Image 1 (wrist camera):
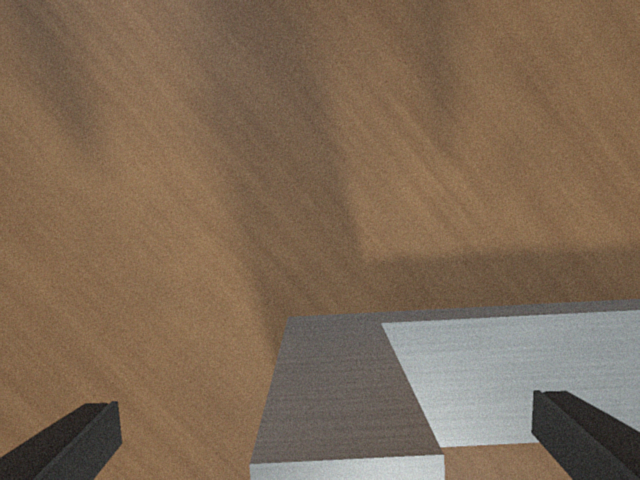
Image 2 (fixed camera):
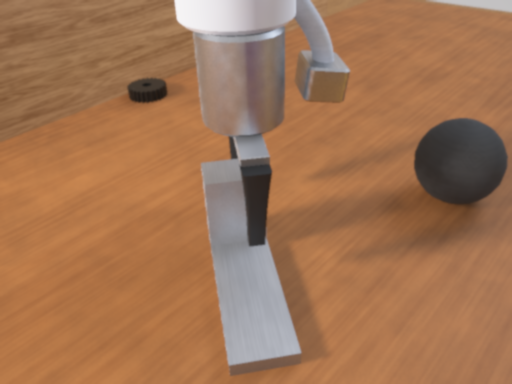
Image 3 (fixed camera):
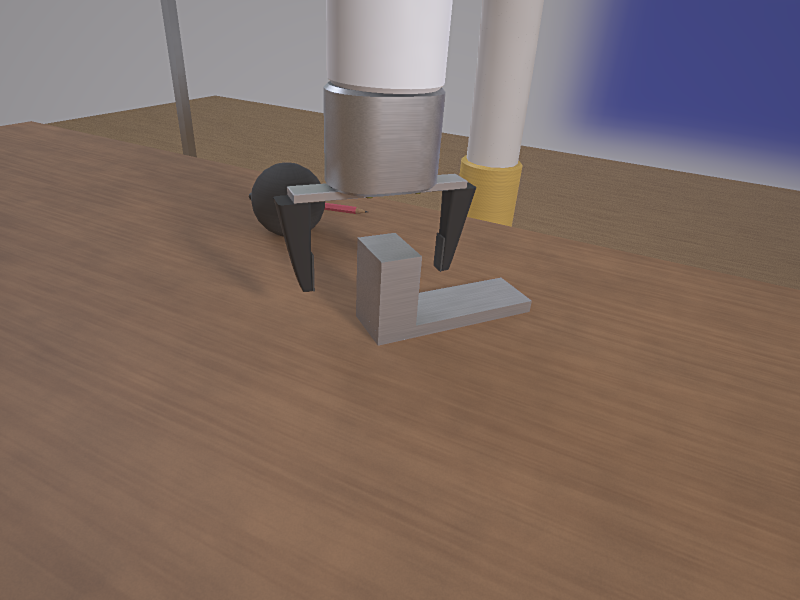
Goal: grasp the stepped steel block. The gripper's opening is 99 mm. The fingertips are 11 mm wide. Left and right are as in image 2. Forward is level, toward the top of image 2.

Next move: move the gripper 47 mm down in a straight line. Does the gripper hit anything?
Yes
